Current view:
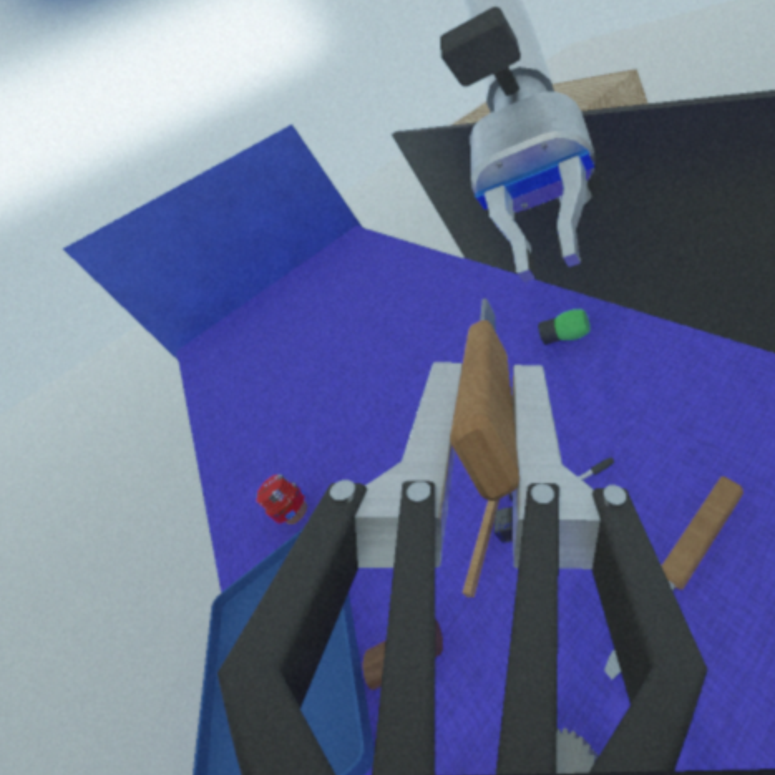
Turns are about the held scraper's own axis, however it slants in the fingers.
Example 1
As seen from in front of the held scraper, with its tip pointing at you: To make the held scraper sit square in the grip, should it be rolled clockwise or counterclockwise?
counterclockwise
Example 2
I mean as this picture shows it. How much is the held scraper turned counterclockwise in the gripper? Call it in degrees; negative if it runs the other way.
31
